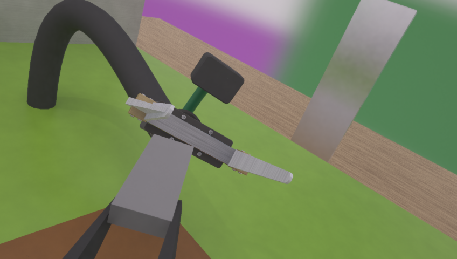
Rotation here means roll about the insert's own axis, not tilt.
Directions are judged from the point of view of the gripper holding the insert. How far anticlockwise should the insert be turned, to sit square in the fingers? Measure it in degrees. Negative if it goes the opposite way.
16
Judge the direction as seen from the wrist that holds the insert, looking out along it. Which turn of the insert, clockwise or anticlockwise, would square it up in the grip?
Anticlockwise
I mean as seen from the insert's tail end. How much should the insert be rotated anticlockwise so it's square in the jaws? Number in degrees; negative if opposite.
16
